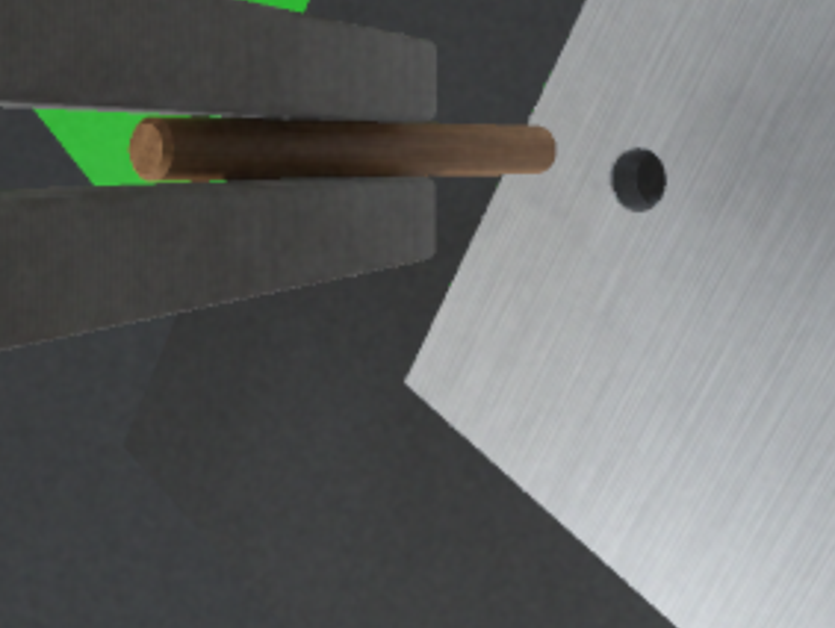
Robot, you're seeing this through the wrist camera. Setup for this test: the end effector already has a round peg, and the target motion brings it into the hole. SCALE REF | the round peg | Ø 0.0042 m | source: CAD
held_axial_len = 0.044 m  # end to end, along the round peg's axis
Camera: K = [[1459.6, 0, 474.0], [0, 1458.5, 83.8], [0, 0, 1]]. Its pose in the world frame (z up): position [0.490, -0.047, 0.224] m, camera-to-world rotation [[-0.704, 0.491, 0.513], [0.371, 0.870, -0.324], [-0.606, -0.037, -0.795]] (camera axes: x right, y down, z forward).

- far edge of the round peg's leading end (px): (524, 150)
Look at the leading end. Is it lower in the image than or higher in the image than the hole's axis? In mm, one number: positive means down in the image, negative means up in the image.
-2.8
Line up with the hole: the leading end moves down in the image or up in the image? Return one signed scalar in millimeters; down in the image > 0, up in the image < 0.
+2.8
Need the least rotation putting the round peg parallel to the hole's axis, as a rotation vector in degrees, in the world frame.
[0, 0, 0]
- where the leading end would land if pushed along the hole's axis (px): (636, 150)
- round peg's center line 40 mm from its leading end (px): (189, 148)
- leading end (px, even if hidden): (539, 149)
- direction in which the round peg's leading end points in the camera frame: [0.61, 0.04, 0.79]
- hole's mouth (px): (637, 179)
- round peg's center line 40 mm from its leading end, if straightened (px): (189, 148)
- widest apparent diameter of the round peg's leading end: 37 px
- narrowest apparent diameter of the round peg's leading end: 30 px
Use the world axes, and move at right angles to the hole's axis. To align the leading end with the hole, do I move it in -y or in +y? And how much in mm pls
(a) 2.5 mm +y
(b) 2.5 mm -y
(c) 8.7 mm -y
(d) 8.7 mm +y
a
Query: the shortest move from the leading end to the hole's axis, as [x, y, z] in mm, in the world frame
[1.2, 2.5, 0.0]
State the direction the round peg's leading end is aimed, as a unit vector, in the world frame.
[0.00, 0.00, -1.00]
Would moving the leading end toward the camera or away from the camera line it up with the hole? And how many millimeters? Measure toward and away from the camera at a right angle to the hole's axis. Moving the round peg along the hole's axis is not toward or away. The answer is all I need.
toward, 0.1 mm
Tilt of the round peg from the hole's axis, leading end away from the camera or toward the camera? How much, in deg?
0°
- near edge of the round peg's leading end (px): (555, 149)
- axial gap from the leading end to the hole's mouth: 16.3 mm
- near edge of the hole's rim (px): (664, 179)
